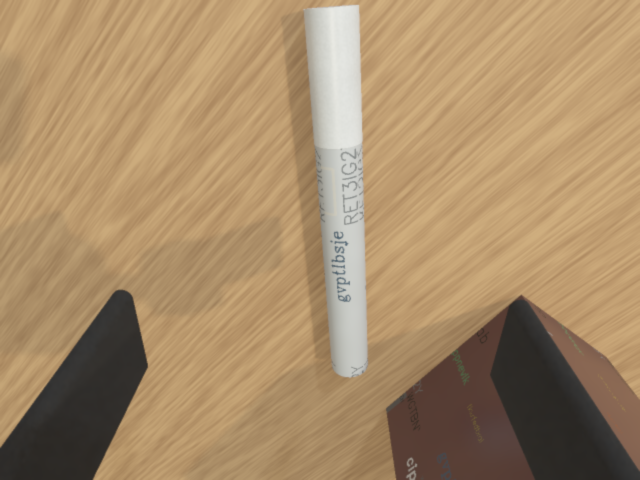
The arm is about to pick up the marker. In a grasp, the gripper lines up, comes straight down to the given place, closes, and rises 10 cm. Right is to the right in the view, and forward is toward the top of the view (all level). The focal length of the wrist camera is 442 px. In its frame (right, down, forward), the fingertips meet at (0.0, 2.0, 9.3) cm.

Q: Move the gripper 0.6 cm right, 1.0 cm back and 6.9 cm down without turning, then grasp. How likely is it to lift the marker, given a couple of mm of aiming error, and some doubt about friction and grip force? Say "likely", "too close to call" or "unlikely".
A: too close to call
